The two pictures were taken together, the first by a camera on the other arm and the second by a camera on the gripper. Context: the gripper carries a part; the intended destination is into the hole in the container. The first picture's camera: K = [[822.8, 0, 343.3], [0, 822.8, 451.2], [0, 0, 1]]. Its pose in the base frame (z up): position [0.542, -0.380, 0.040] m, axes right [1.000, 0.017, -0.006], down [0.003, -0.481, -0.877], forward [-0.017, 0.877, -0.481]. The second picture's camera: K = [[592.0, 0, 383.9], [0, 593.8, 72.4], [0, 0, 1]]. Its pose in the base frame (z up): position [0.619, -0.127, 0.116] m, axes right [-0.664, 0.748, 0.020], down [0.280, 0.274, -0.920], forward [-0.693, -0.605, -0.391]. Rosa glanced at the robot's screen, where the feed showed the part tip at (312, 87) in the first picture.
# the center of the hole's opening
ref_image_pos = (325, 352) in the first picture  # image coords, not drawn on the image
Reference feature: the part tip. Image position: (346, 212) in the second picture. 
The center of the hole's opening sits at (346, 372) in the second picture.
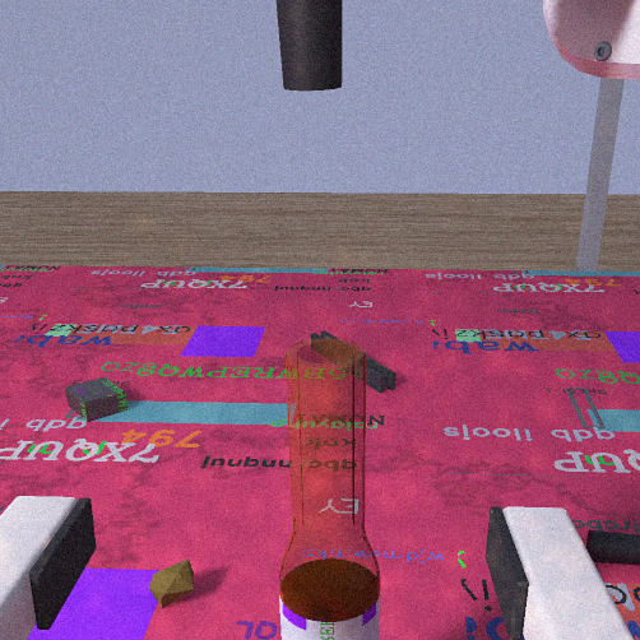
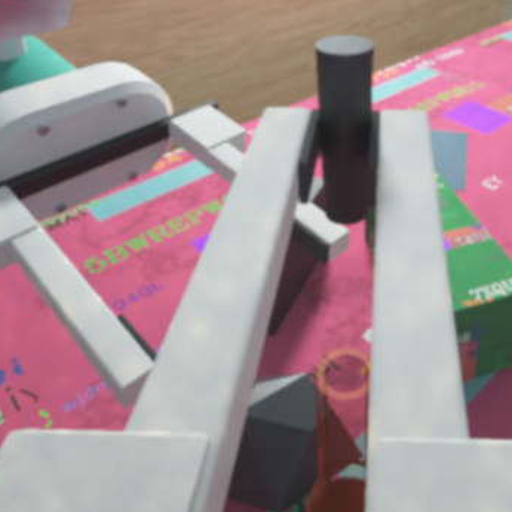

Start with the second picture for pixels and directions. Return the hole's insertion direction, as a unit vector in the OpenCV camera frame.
[-0.02, 0.92, 0.39]

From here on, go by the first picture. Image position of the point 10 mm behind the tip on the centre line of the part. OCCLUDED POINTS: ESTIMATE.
(310, 26)

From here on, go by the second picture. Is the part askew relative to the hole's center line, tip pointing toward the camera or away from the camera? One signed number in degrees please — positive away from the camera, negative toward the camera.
-2

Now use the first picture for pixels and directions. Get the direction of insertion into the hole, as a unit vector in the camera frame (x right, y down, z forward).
[0.01, 0.88, 0.48]

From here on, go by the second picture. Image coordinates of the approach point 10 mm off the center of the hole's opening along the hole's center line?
(346, 346)

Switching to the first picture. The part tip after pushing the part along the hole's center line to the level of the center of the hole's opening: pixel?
(318, 354)

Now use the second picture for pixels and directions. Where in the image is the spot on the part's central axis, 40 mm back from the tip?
(344, 60)

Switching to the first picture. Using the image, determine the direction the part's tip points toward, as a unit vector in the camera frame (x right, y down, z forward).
[0.02, 0.87, 0.50]

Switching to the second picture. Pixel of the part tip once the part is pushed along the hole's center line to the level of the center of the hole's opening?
(347, 367)

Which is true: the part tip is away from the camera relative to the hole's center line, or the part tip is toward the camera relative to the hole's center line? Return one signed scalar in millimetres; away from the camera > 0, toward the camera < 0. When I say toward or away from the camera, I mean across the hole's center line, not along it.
1.8

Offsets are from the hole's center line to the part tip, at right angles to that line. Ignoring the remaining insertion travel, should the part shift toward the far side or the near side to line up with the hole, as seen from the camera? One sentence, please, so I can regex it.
It should shift toward the near side.

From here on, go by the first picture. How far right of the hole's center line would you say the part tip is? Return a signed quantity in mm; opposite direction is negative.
-1.6

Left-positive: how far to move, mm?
-1.6 mm
